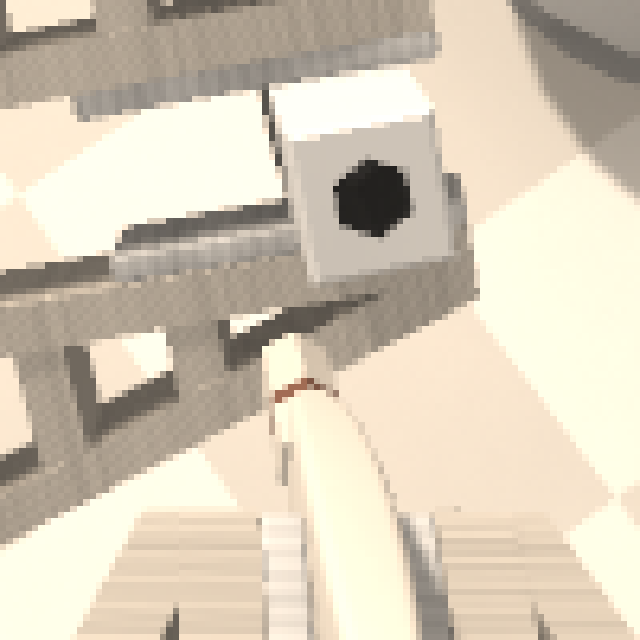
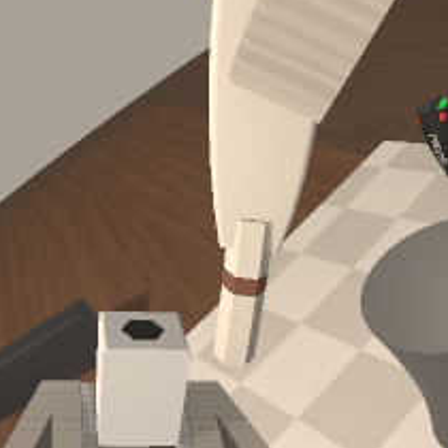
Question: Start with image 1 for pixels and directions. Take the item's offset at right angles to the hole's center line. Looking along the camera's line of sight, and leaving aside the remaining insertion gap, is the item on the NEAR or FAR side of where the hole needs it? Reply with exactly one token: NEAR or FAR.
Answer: FAR

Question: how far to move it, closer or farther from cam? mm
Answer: closer, 7.6 mm

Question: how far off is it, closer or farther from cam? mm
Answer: farther, 7.6 mm

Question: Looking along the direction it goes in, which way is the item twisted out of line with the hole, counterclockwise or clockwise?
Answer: It's twisted 13° clockwise out of line.

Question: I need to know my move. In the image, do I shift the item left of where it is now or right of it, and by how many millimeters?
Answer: Right of it, 7.1 mm

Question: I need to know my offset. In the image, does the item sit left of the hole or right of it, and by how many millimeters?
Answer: Left of it, 7.1 mm
